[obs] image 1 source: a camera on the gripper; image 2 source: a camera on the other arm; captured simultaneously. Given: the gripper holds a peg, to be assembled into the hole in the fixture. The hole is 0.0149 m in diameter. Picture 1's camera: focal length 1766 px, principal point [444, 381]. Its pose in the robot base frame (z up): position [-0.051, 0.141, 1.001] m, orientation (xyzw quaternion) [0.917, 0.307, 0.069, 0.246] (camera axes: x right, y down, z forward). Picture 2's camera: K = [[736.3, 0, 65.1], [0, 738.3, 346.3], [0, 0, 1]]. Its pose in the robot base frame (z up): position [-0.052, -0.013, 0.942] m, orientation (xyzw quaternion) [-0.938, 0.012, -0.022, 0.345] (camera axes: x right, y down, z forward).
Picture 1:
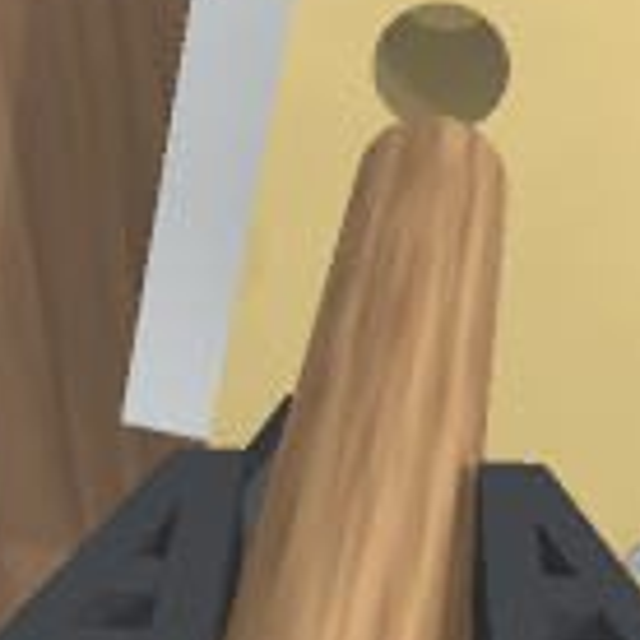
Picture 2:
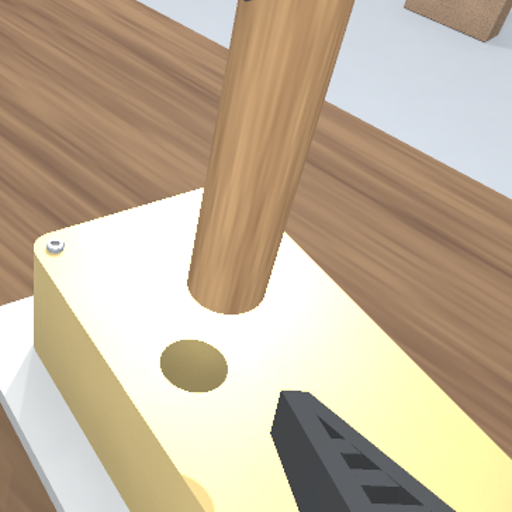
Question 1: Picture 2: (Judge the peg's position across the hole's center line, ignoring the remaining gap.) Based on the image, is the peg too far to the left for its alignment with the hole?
No
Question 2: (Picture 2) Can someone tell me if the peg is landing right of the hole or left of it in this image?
It's landing right of it.
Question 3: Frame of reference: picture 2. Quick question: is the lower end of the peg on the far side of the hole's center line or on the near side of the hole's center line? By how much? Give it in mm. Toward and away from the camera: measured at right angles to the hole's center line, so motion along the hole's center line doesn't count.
2 mm to the near side
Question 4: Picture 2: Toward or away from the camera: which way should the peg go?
Away from the camera
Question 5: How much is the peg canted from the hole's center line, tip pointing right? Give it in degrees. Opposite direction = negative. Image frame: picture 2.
1
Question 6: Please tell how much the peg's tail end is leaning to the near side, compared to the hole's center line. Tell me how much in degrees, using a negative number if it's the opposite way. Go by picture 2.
2
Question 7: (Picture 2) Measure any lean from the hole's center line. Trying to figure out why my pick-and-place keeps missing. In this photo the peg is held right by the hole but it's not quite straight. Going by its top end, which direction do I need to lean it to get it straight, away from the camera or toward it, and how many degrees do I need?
Away from the camera, 2°
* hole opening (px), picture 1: [440, 68]
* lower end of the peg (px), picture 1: [432, 187]
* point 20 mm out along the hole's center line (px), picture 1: [435, 137]
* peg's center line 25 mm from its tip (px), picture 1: [409, 305]
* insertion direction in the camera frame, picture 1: [0.02, -0.49, 0.87]
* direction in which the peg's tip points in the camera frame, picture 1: [0.07, -0.49, 0.87]
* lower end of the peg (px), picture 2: [226, 285]
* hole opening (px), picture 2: [193, 365]
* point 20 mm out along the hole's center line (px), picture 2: [210, 301]
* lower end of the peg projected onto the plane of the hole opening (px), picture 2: [201, 372]
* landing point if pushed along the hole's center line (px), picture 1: [439, 91]
